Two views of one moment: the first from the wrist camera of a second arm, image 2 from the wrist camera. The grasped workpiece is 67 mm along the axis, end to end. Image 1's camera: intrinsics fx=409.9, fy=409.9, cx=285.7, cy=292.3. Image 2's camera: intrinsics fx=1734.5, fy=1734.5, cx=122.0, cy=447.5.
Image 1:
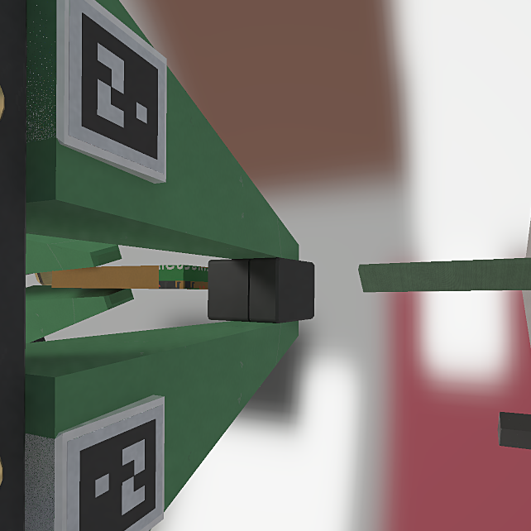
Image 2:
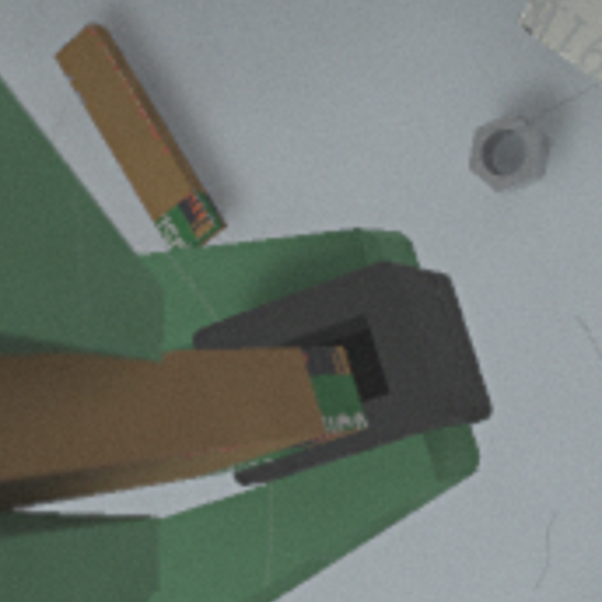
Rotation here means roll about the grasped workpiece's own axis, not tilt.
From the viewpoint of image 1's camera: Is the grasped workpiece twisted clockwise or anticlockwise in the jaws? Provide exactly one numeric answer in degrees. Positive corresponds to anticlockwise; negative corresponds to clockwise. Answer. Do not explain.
-19

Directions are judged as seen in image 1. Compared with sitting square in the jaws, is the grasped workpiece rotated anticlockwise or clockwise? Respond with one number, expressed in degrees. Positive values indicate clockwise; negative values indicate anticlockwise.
19

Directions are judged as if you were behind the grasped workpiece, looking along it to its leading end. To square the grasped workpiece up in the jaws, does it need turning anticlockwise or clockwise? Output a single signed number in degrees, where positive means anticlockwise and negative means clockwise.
-19
